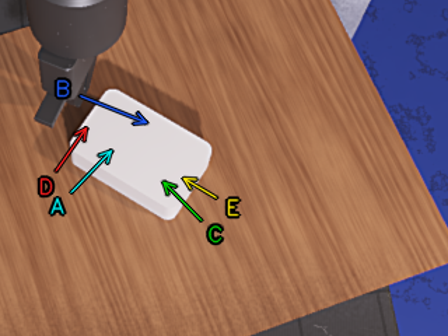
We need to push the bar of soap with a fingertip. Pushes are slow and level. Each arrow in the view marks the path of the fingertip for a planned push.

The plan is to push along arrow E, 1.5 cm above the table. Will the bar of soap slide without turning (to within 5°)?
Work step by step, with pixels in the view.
The push goes from (216, 197) to (183, 178).
In the view, it goes mostly left.
The center of mass is at (140, 153).
The push's line passes through the center of mass.
Pushing left, through the center of mass, slides it with almost no turn.
Answer: Yes.
